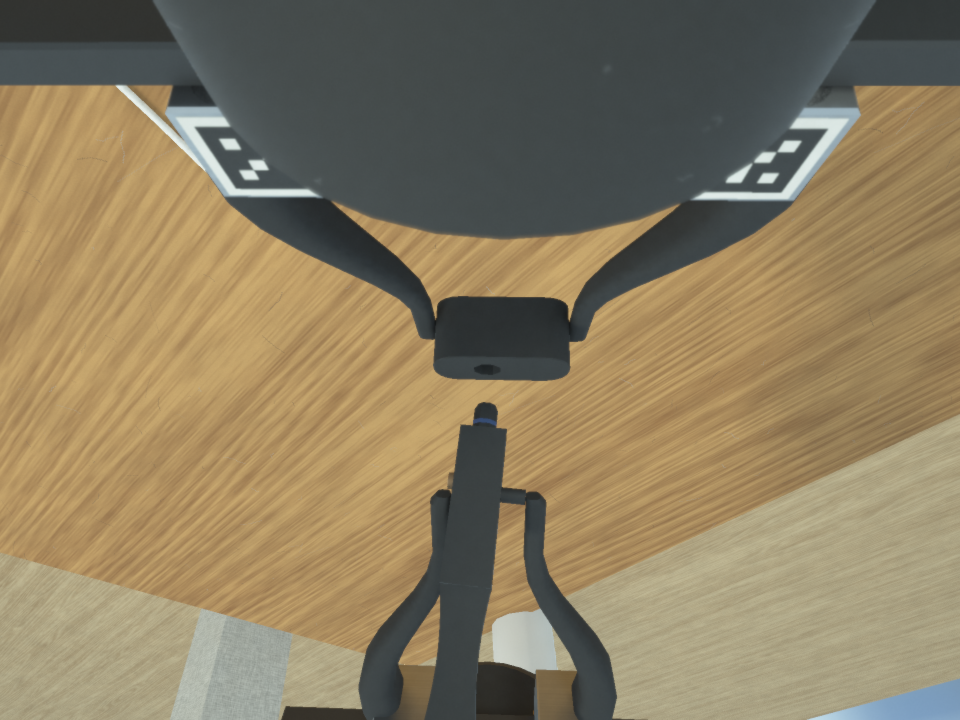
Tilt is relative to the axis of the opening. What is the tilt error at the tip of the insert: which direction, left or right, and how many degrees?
Right, 5°
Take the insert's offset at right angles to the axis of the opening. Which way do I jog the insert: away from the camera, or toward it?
toward
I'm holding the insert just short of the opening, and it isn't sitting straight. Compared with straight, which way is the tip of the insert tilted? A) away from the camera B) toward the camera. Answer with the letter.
A
